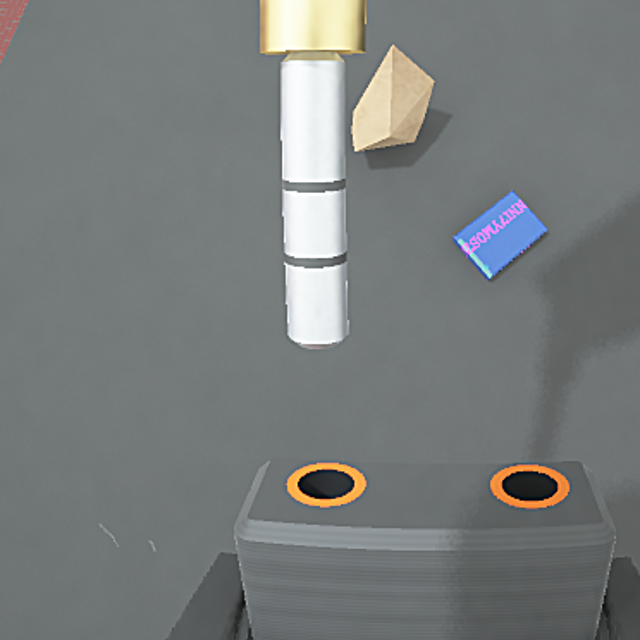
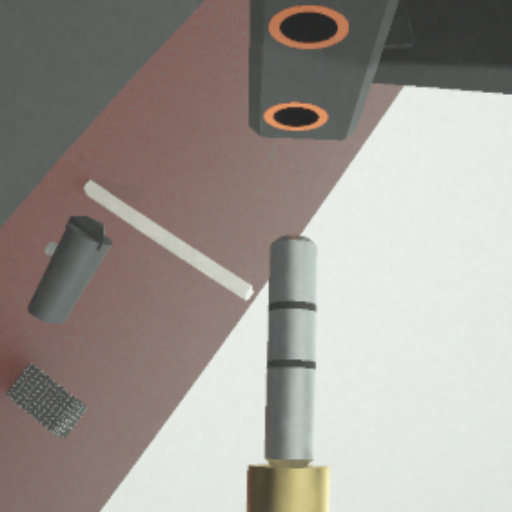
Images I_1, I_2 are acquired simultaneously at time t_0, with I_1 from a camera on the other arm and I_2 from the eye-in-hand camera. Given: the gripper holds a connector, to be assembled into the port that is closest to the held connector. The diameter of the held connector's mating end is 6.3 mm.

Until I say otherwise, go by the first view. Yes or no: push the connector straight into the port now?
Yes. It's lined up and straight, so guide it straight in.
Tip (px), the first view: (318, 341)
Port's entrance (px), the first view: (326, 483)
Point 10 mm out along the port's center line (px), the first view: (321, 409)
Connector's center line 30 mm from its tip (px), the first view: (313, 52)
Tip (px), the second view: (293, 239)
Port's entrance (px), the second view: (295, 116)
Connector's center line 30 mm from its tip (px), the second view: (289, 466)
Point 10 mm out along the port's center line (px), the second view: (294, 182)
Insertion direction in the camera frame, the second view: [0.03, -0.93, 0.36]
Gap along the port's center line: 18.2 mm
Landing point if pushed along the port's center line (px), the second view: (295, 116)
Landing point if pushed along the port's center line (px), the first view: (326, 483)
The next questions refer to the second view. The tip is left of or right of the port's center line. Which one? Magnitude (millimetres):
0.0 mm
